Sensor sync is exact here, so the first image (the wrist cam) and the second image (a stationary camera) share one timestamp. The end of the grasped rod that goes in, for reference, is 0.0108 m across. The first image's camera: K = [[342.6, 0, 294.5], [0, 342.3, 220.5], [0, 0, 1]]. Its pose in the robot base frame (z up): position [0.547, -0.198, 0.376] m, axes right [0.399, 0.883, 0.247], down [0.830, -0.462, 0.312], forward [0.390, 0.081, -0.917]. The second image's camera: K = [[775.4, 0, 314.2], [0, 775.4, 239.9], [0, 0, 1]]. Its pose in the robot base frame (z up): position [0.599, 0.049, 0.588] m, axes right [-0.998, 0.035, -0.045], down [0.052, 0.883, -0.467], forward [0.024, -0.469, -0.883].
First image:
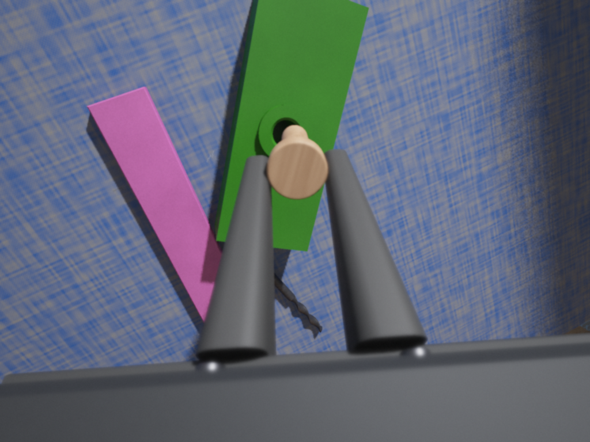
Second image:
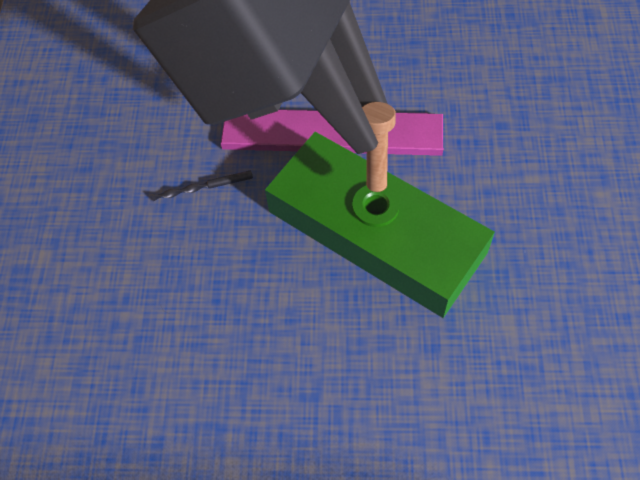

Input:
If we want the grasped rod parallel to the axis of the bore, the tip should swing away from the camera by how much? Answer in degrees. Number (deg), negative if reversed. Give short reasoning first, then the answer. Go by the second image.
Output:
Tip at (376, 186)
30 mm back along its center line: (377, 143)
If it were straight, that would be at (378, 155)
The difference has a component of 12.3 px further from the camera
At about 1.64 px/mm, that's 12.3 / 1.64 = 7.5 mm
Its back end leans asin(7.5 / 30) = 14° that way, so its tip points nearer to the camera
Final answer: 14

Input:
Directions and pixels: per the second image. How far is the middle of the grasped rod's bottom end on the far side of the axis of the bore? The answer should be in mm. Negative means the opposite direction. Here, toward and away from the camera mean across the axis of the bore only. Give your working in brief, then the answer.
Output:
The second image: tip at (376, 186), bore at (376, 203)
The first image: tip at (294, 137), bore at (286, 134)
Let g be the gap along the axis, d the offset away from the second image's camera, and s the offset to the right in the second image
s ≈ -0.1 mm
In the second image it looks 9.0 mm out along the axis: 0.51 g + 0.86 d = 9.0
In the first image it looks 3.8 mm out along the axis: 0.24 g - 0.77 d - 0.59 s = 3.8
Solving: g = 16.9 mm, d = 0.4 mm
Final answer: 0.4

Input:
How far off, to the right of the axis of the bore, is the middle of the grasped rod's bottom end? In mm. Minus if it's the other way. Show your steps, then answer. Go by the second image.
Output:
Tip at (376, 186), bore at (376, 203)
Gap along the axis ≈ 17.1 mm
Pushed straight in, it lands at (376, 202)
Its miss has a component of 0.1 px to the left
Scale that way ≈ 1.8 px/mm
Offset = 0.1 / 1.8 = 0.1 mm
Final answer: -0.1

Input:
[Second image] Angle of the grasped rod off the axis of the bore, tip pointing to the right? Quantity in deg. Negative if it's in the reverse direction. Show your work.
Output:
Tip at (376, 186)
30 mm back along its center line: (377, 143)
If it were straight, that would be at (378, 155)
The difference has a component of 1.7 px to the left
At about 1.99 px/mm, that's 1.7 / 1.99 = 0.9 mm
Its back end leans asin(0.9 / 30) = 2° that way, so its tip points to the right
Final answer: 2
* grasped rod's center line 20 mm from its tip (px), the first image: (295, 148)
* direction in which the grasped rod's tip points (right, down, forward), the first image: [-0.02, -0.42, 0.91]
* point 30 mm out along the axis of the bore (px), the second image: (377, 174)
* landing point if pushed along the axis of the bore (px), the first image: (285, 134)
